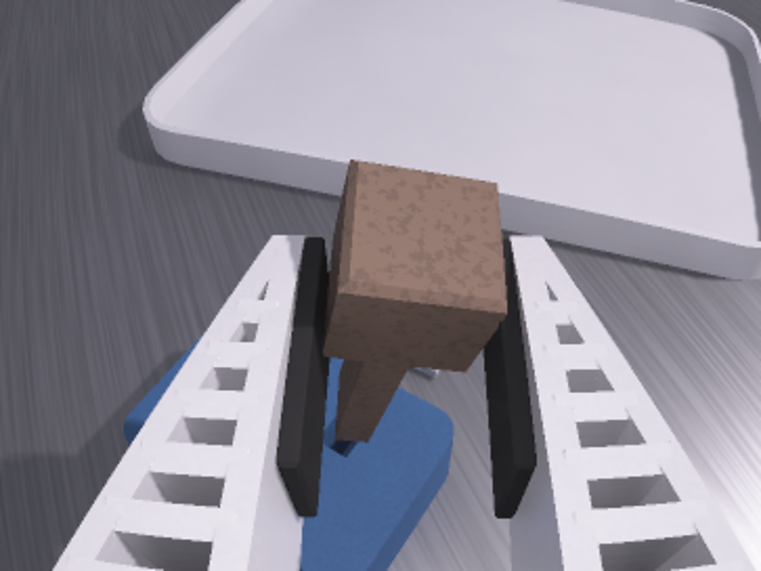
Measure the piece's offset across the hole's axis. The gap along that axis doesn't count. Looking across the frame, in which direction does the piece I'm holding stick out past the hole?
To the right.
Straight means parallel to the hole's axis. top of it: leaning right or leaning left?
right
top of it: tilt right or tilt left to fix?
left
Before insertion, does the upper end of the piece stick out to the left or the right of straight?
right
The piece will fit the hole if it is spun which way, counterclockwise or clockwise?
clockwise
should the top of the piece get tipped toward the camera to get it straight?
no
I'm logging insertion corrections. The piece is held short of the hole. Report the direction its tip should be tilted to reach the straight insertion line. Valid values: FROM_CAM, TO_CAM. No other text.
TO_CAM
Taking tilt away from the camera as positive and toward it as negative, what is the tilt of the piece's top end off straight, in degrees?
-10°
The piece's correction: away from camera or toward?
Away from the camera.
